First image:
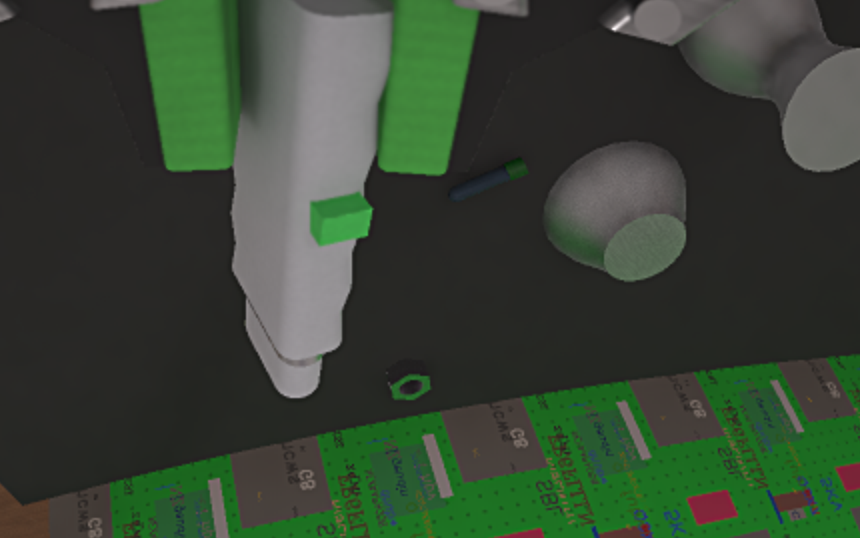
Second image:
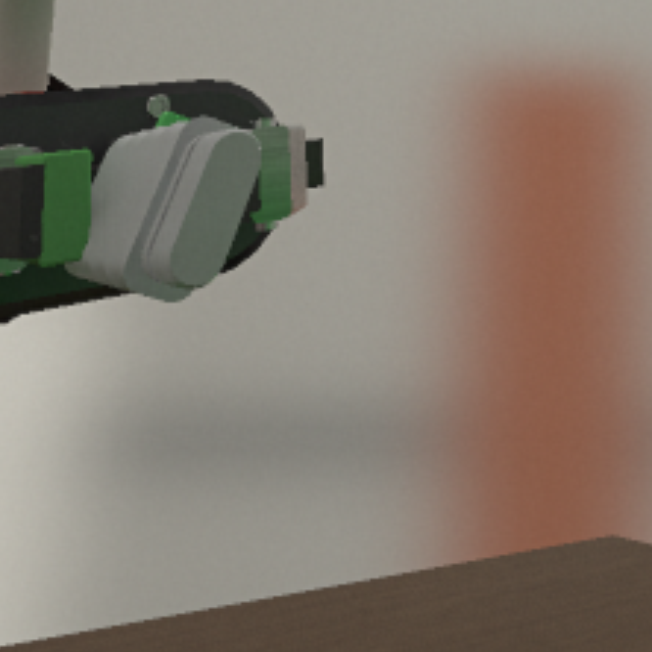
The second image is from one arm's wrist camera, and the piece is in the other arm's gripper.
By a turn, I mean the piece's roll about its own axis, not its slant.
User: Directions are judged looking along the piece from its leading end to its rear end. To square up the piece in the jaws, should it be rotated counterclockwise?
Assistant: Yes
